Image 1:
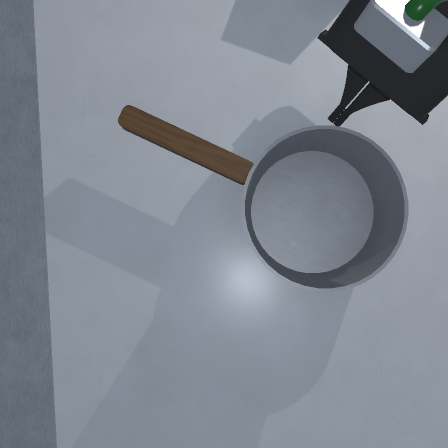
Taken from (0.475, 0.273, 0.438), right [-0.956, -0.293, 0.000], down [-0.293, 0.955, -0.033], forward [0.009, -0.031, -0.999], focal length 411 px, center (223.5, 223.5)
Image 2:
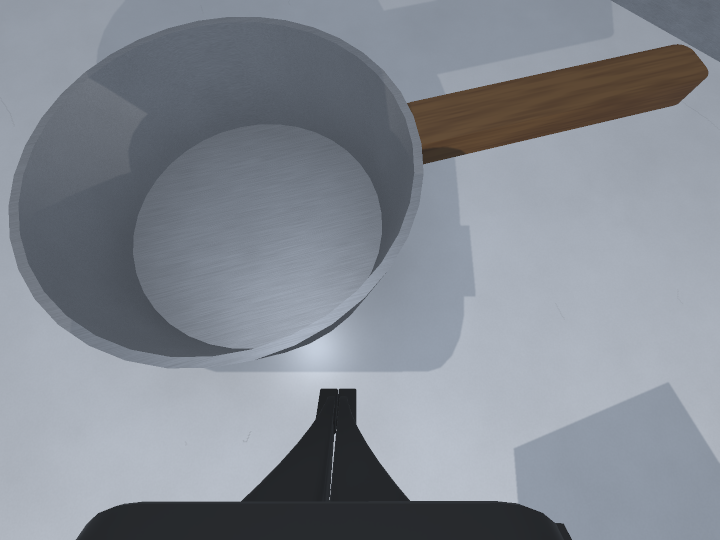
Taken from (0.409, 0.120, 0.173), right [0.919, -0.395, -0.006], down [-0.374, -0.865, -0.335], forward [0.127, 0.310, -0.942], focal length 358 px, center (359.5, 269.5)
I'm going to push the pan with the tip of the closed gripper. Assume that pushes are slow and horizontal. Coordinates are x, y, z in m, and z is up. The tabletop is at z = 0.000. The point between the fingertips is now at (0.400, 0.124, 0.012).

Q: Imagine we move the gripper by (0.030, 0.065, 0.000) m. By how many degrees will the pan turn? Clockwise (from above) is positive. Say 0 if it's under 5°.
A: -18
